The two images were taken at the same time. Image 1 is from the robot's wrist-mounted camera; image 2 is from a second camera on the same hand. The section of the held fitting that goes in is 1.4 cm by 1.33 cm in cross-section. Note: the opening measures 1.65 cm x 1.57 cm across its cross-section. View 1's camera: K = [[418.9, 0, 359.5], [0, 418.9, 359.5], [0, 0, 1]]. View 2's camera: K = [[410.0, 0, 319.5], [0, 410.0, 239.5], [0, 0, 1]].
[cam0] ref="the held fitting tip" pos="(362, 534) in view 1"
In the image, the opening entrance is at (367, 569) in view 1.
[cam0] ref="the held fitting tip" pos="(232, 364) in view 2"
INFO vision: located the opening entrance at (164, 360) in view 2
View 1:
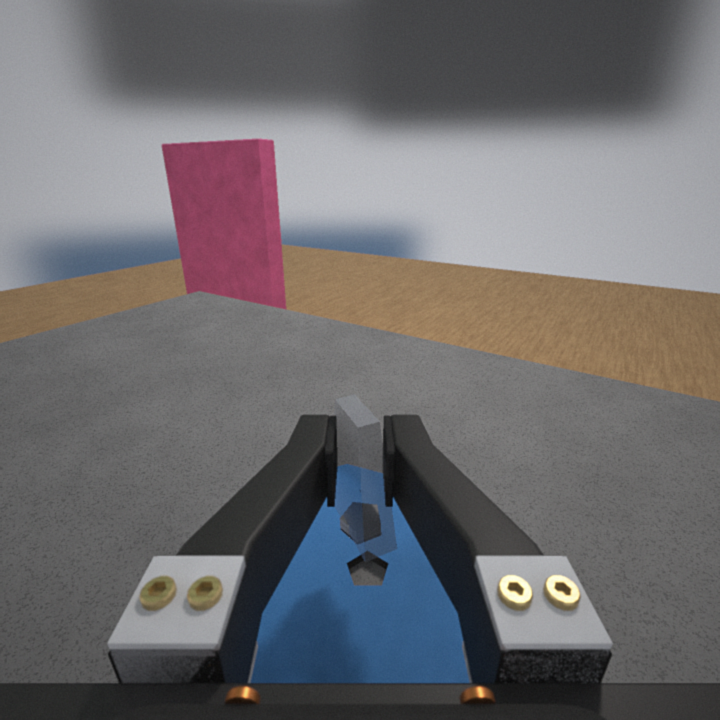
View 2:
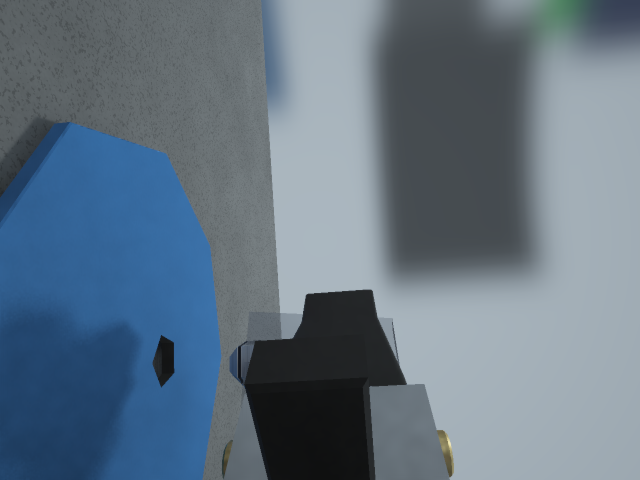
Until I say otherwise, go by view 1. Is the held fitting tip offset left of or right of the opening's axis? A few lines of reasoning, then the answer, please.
Tip at (362, 534), opening at (367, 569)
Gap along the axis ≈ 24.4 mm
Pushed straight in, it lands at (362, 584)
Its miss has a component of 5.3 px left
Scale that way ≈ 2.66 px/mm
Offset = 5.3 / 2.66 = 2.0 mm
Answer: left

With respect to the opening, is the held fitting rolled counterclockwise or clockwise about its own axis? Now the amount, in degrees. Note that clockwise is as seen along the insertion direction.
counterclockwise, 24°

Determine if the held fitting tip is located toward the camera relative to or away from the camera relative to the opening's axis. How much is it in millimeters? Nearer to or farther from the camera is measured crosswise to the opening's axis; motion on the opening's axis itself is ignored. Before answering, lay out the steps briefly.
View 1: tip at (362, 534), opening at (367, 569)
View 2: tip at (232, 364), opening at (164, 360)
Let g be the gap along the axis, d the offset away from view 1's camera, and s the offset to the right in view 1
s ≈ -2.0 mm
In view 1 it looks 10.5 mm out along the axis: 0.63 g + 0.77 d + 0.01 s = 10.5
In view 2 it looks 19.5 mm out along the axis: 0.91 g + 0.32 d + 0.27 s = 19.5
Solving: g = 24.2 mm, d = -6.1 mm
Answer: toward, 6.1 mm

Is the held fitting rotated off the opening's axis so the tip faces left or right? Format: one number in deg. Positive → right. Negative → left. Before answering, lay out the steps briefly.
Tip at (362, 534)
50 mm back along its center line: (356, 410)
If it were straight, that would be at (362, 409)
The difference has a component of 6.6 px left
At about 3.38 px/mm, that's 6.6 / 3.38 = 2.0 mm
Its back end leans asin(2.0 / 50) = 2° that way, so its tip points right
Answer: +2
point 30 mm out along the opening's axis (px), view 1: (368, 509)
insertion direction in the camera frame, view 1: [0.00, 0.91, 0.41]
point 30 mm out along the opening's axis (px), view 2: (254, 354)
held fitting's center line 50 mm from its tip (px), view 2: (396, 350)
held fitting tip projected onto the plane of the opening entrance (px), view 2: (155, 369)
